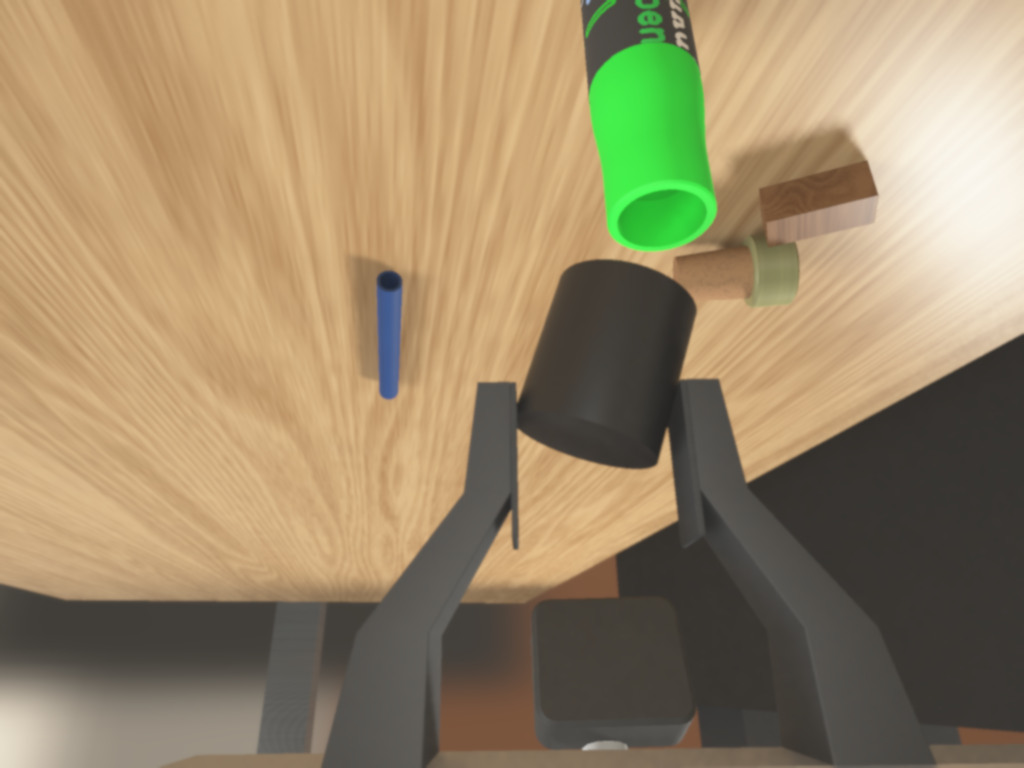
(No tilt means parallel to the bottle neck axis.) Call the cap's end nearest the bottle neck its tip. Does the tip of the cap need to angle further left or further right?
Further left
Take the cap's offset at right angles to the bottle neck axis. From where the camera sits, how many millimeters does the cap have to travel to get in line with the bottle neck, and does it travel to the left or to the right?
8.2 mm, to the right
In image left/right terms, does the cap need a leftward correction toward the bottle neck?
No
